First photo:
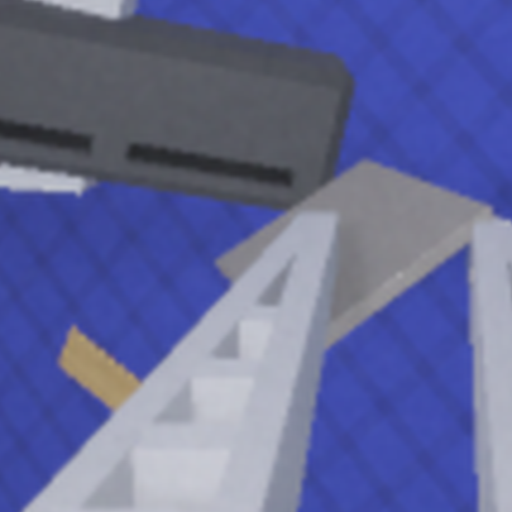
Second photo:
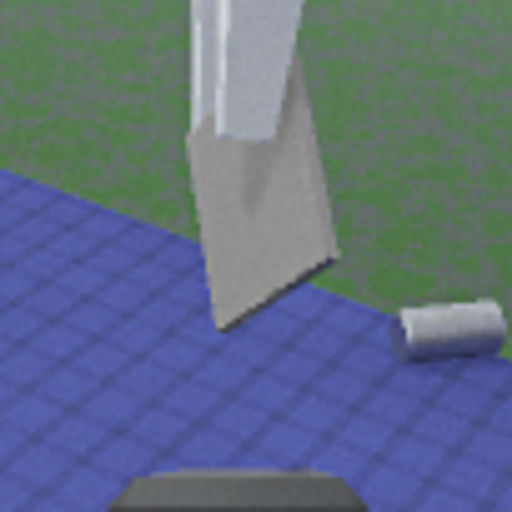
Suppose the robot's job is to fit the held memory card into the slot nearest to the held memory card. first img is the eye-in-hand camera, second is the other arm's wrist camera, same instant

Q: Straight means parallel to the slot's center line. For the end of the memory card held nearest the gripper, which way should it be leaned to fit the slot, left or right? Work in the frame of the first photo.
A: left
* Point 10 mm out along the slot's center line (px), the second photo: (292, 391)
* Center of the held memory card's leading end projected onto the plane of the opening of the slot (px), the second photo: (275, 470)
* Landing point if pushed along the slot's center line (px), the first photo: (281, 164)
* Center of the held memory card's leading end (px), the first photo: (295, 214)
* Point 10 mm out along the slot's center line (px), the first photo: (213, 186)
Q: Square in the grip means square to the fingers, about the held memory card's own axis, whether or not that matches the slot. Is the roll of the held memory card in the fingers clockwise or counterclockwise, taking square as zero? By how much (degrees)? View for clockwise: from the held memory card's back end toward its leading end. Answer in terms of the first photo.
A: Counterclockwise, 29°
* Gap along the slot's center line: 23.0 mm
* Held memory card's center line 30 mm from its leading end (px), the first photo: (402, 271)
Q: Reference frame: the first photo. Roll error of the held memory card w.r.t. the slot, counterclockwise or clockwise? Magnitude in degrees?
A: Counterclockwise, 39°
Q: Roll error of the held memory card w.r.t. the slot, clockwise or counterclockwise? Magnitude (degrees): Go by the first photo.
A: Counterclockwise, 39°
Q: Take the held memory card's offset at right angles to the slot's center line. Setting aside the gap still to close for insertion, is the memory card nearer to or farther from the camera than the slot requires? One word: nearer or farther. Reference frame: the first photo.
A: farther
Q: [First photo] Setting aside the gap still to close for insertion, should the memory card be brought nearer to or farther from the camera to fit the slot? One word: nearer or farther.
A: nearer
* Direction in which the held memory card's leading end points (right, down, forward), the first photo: [-0.51, -0.08, 0.85]
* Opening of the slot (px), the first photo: (212, 166)
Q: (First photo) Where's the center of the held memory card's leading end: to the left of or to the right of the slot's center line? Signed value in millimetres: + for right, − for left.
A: 10.0
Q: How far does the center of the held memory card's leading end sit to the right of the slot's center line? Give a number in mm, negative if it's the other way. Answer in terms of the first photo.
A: 10.0
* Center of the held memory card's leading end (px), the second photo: (275, 298)
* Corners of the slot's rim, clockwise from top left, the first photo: (130, 144), (294, 172), (291, 187), (127, 159)
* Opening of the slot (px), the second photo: (292, 471)
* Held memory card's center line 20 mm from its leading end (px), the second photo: (252, 167)
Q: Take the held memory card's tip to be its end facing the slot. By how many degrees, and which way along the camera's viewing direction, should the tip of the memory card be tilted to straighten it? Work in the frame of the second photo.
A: 17° away from the camera
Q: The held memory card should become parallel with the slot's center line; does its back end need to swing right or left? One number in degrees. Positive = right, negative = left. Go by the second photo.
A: 9
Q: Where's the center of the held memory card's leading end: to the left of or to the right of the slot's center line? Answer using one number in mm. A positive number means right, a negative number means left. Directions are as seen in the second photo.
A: -2.2
